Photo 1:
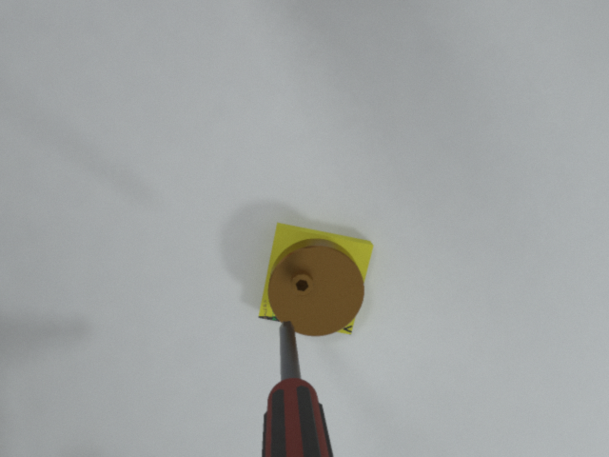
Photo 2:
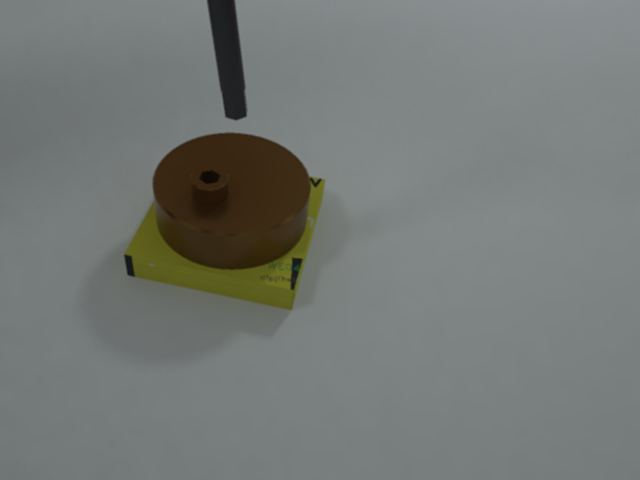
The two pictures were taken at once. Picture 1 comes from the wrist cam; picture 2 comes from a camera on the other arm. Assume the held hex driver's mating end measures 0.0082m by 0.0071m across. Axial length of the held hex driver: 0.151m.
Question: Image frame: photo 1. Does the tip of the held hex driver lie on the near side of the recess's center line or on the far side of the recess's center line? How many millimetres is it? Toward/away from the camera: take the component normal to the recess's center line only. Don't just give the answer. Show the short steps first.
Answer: Photo 1: leading end at (286, 327), recess at (302, 285)
Photo 2: leading end at (236, 114), recess at (209, 177)
Let g be the gap along the axis, d the offset away from photo 1's camera, and s the offset to the right in photo 1
s ≈ -9.0 mm
In photo 1 it looks 22.1 mm out along the axis: 0.35 g + 0.93 d + 0.05 s = 22.1
In photo 2 it looks 20.6 mm out along the axis: 0.76 g - 0.08 d + 0.65 s = 20.6
Solving: g = 35.9 mm, d = 10.7 mm
Answer: Far side, 10.7 mm
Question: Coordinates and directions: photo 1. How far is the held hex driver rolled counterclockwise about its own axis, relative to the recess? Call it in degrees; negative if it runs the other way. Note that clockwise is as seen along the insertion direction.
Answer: 12
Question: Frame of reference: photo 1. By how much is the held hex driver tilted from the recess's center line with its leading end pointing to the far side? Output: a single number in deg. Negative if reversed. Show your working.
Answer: If it were straight, the held hex driver would be seen about 26° from end-on
It's seen about 19° from end-on
Its rear end leans 26 - 19 = 7° to the near side, so its leading end points to the far side
Answer: 7
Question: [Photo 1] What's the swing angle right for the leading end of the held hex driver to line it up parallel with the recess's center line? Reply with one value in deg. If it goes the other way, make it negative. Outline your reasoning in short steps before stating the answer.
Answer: Leading end at (286, 327)
50 mm back along its center line: (289, 366)
If it were straight, that would be at (284, 380)
The difference has a component of 5.3 px right
At about 2.35 px/mm, that's 5.3 / 2.35 = 2.3 mm
Its rear end leans asin(2.3 / 50) = 3° that way, so its leading end points left
Answer: 3
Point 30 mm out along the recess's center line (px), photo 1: (303, 304)
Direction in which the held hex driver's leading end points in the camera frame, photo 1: [-0.07, -0.09, 0.99]
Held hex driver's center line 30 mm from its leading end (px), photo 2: (224, 29)
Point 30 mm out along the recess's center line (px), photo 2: (207, 111)
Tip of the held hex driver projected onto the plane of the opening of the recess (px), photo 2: (235, 194)
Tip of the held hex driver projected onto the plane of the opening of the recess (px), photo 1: (287, 301)
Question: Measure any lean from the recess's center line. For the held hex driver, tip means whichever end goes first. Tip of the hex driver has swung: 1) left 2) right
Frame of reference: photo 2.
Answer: 2
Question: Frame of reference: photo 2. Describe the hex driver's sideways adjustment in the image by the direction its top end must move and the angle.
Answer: Right, 7°
